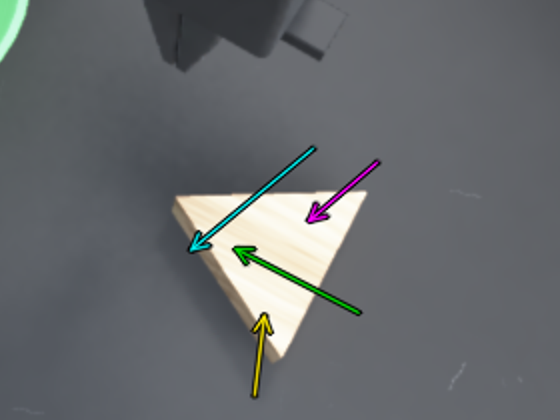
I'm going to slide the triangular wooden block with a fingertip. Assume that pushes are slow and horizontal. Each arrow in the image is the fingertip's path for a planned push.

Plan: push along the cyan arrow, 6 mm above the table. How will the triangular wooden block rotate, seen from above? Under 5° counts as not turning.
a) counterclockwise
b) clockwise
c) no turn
a
